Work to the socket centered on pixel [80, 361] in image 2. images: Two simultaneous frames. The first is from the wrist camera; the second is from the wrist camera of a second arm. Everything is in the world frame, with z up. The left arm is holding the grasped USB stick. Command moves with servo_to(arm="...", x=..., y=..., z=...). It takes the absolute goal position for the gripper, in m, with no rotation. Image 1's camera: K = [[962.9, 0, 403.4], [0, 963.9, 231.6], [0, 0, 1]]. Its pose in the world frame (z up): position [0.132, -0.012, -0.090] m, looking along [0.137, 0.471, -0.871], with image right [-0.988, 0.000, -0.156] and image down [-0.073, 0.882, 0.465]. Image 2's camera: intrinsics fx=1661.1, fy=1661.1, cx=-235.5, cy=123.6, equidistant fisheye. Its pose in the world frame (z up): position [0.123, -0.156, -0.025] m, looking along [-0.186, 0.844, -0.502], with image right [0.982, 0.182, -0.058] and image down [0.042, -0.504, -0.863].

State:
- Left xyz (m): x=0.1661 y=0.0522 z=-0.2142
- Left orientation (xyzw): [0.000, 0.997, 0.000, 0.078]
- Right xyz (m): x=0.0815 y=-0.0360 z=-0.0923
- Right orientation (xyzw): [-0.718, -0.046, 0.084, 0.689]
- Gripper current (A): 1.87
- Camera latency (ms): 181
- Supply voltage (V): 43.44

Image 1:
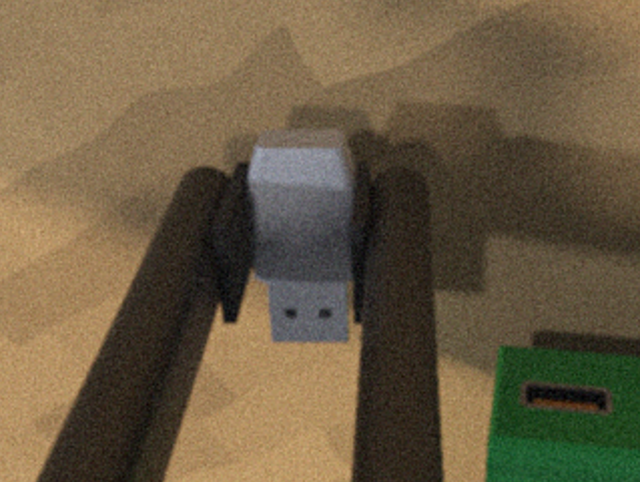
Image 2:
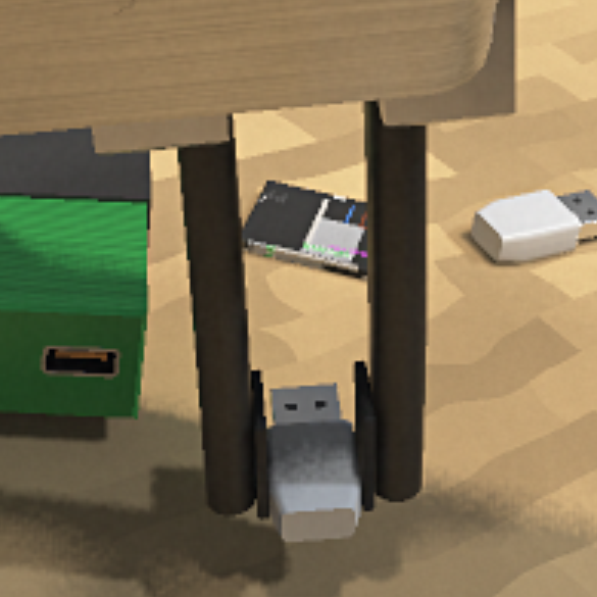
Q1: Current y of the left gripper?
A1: 0.0522
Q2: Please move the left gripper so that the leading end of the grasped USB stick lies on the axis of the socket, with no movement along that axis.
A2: servo_to(arm="left", x=0.1260, y=0.0522, z=-0.2154)
